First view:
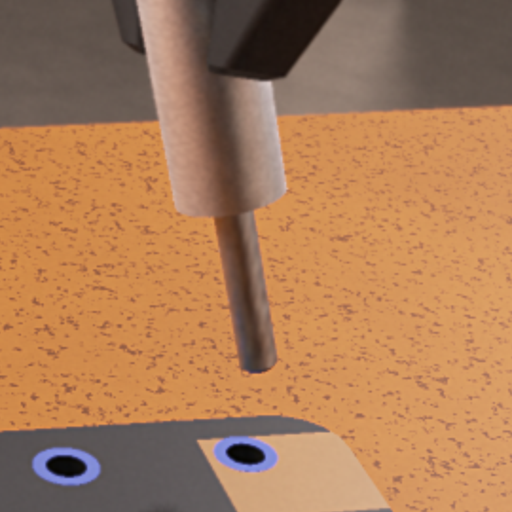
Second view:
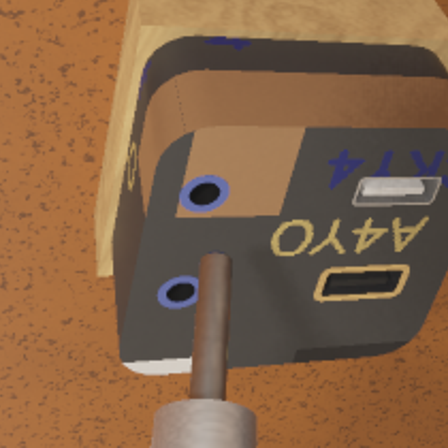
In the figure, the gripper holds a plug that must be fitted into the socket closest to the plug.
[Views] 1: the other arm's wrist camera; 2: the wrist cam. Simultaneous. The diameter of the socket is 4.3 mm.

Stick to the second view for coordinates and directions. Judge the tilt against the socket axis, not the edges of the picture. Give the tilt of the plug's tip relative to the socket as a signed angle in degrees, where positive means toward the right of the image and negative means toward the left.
+14.6°
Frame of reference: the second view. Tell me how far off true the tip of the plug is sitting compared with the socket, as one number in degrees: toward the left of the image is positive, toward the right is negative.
-14.6°
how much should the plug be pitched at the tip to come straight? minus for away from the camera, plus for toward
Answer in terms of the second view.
-10.1°
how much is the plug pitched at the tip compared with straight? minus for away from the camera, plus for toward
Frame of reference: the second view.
+10.1°
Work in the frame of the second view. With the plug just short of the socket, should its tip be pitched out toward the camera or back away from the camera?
Back away from the camera
